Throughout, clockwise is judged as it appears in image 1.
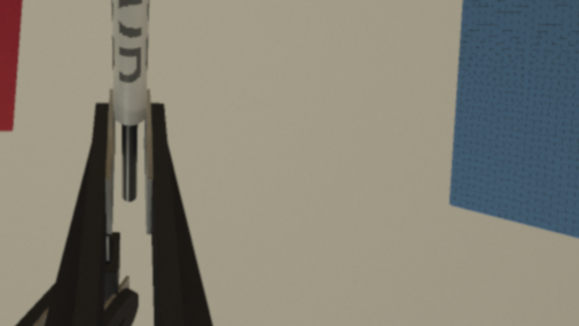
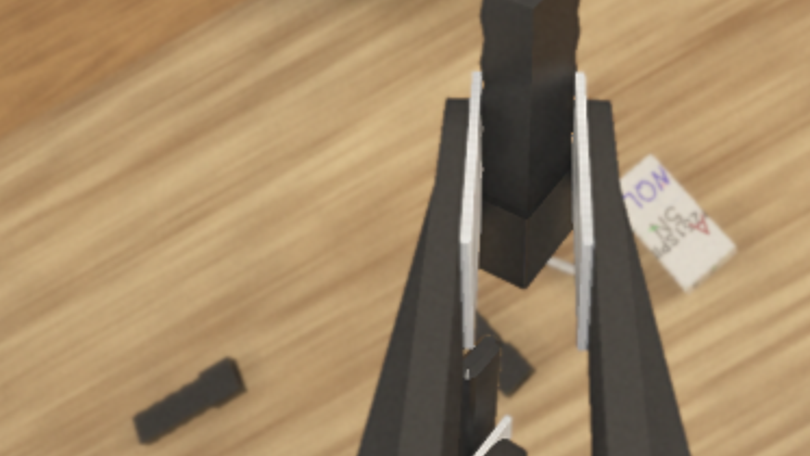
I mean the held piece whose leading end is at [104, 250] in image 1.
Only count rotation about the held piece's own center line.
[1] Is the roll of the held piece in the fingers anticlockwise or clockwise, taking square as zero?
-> Anticlockwise
